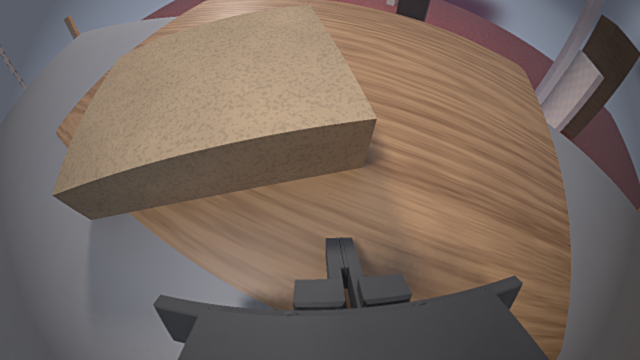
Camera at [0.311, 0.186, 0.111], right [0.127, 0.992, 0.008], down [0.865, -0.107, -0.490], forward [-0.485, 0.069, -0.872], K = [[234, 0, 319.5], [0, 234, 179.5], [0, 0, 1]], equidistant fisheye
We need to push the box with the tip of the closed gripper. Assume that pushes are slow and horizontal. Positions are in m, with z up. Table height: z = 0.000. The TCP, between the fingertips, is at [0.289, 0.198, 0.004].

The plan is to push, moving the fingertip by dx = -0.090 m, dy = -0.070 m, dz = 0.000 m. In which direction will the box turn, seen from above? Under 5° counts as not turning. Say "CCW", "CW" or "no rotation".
no rotation

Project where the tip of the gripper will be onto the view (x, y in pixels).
[213, 122]
